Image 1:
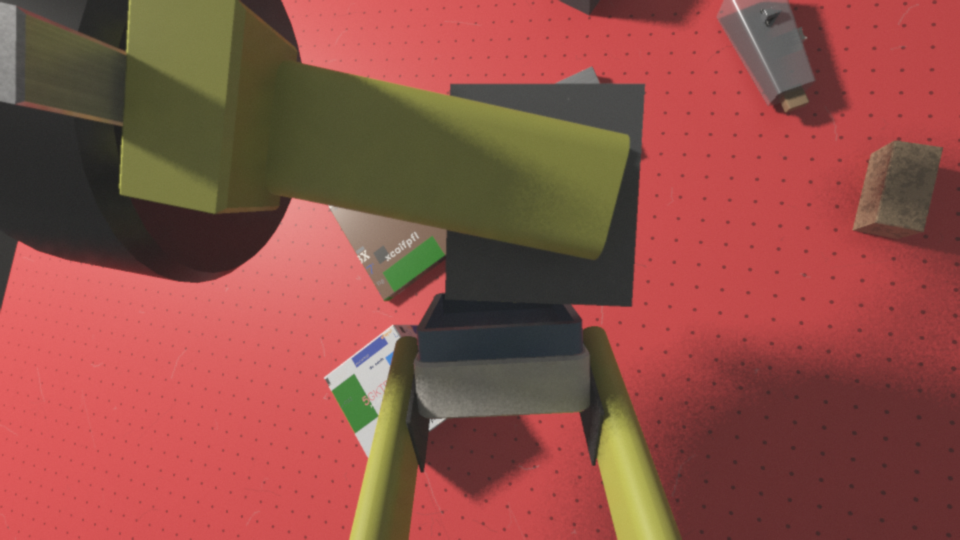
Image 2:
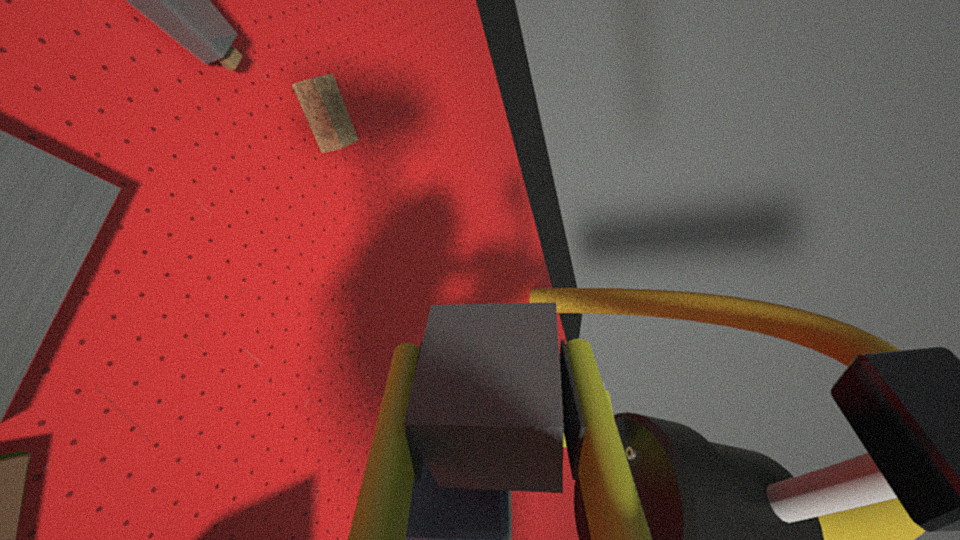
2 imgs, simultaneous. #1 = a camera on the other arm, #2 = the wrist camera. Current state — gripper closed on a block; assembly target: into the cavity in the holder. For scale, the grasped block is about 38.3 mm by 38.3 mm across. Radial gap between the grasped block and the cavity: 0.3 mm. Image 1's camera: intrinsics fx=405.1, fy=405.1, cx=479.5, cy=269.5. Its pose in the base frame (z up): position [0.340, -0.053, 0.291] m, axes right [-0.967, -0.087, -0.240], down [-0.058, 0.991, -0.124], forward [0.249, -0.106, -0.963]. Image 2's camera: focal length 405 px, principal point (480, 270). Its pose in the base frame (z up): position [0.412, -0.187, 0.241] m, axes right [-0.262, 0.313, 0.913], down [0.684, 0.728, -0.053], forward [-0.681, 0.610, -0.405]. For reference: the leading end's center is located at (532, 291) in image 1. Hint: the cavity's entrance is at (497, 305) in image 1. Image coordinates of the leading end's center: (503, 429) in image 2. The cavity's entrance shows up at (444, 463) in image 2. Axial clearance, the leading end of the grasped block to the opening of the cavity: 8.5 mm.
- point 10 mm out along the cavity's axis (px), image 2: (441, 454)
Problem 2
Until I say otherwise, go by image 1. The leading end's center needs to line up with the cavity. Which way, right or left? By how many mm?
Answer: left, 9.8 mm
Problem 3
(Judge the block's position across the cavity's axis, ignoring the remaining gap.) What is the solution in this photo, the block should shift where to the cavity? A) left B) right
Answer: A
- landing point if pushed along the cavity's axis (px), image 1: (533, 323)
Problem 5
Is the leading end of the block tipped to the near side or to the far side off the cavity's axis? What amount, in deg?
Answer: near side, 6 deg
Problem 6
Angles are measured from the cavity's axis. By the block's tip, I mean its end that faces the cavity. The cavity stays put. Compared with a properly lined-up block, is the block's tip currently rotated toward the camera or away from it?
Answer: The tip is rotated 6° toward the camera.
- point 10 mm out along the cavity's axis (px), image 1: (495, 273)
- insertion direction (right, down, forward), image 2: [0.04, 0.65, 0.76]
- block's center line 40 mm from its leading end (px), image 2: (488, 365)
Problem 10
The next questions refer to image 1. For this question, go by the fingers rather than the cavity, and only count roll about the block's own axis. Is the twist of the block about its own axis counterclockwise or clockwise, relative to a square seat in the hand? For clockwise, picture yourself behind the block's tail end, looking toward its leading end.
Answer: clockwise
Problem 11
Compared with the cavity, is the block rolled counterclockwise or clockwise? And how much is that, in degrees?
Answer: clockwise, 3 deg
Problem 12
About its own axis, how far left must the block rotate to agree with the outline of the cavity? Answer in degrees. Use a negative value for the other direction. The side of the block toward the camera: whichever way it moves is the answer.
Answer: -3
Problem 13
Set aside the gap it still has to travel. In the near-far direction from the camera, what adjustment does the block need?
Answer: Move it farther from the camera.
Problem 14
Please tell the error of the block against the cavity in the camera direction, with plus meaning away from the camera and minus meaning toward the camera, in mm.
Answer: -19.9 mm
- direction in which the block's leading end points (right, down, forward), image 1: [-0.03, 1.00, 0.08]
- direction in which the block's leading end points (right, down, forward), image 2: [0.14, 0.72, 0.68]
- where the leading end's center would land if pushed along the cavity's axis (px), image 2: (502, 438)
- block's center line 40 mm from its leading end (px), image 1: (538, 129)
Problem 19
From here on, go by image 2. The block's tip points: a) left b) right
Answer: b
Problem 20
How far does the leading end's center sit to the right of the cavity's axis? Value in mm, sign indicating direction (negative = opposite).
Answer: +21.6
